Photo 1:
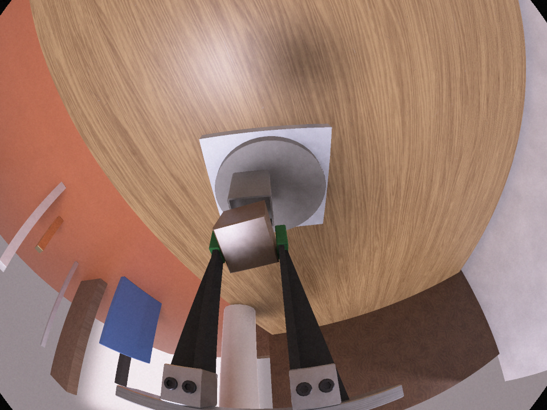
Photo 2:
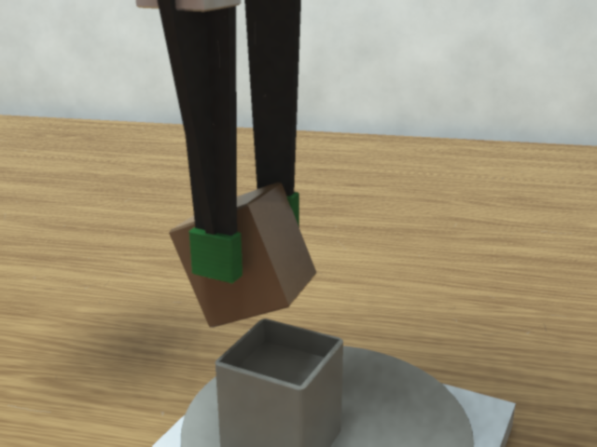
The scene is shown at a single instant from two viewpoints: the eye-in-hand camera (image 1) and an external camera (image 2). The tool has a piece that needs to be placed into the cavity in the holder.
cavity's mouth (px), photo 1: [251, 213]
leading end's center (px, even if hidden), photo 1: [250, 225]
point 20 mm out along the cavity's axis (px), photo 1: [251, 232]
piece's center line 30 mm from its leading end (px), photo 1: [246, 243]
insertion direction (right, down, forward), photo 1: [-0.05, -0.62, 0.78]
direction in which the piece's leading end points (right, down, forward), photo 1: [-0.04, -0.24, 0.97]
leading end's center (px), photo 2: [265, 300]
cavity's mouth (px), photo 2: [280, 350]
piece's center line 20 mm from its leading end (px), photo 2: [243, 246]
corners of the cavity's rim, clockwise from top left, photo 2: [218, 361], [263, 319], [339, 339], [300, 386]
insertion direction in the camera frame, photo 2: [0.00, 0.92, 0.39]
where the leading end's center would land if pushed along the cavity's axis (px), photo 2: [266, 346]
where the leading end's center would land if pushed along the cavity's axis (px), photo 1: [250, 208]

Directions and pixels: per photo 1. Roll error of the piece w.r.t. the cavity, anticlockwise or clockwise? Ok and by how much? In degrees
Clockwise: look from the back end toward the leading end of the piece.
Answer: anticlockwise, 9.9°

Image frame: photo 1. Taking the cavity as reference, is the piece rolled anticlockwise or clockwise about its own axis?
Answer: anticlockwise

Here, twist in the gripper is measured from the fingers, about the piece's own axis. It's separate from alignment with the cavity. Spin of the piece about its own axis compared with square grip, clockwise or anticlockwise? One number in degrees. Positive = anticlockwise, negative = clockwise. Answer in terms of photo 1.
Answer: 10.2

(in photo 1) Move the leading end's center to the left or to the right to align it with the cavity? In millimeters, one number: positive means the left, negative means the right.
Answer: -1

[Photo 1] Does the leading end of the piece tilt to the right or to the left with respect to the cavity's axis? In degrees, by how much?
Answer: right, 2.6°

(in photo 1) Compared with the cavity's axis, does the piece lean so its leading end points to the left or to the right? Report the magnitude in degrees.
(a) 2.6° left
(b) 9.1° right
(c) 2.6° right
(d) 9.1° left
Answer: c

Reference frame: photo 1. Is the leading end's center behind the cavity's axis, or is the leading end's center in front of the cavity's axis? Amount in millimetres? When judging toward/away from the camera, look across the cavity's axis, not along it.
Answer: in front, 5 mm

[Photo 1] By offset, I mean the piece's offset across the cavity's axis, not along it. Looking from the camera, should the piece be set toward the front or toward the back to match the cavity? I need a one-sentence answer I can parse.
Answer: It should be set toward the back.

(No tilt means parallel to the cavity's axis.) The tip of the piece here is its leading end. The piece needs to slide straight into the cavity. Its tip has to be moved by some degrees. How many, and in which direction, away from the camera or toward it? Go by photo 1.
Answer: 24.4 degrees, toward the camera.

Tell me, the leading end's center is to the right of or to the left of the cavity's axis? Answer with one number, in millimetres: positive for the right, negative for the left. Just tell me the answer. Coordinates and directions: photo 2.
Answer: -5

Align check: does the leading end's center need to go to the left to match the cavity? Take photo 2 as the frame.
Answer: no
